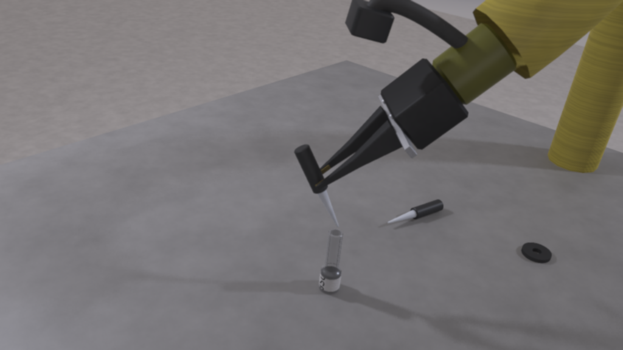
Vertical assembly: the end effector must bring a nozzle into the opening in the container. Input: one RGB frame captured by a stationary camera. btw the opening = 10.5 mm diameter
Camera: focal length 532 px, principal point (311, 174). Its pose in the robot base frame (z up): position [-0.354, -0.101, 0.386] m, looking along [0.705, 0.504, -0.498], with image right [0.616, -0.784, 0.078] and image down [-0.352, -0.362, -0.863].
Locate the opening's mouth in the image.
(335, 232)

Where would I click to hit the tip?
(337, 226)

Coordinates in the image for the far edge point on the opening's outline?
(336, 229)

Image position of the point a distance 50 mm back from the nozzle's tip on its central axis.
(318, 184)

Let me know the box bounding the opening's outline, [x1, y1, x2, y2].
[330, 229, 341, 235]

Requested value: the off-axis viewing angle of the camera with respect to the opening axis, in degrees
54°

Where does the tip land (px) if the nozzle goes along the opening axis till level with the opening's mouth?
(337, 229)

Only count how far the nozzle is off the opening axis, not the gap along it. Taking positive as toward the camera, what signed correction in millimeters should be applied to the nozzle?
+5.3 mm

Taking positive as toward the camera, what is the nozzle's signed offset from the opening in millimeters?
-5.3 mm

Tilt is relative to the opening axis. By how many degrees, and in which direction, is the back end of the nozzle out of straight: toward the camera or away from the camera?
5°, away from the camera

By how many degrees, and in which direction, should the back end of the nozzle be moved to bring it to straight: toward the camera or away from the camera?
5°, toward the camera

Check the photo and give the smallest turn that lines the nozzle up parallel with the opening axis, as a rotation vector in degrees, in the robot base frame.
[27, 11, 0]

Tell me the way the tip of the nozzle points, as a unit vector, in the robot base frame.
[0.19, -0.44, -0.88]

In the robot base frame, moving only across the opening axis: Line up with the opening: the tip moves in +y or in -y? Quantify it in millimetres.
-y, 1.7 mm

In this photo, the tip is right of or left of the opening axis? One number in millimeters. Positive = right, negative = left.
1.2

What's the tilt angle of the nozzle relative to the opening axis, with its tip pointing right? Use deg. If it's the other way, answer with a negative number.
29

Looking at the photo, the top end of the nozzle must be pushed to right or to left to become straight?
right

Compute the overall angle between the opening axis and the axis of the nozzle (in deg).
29°
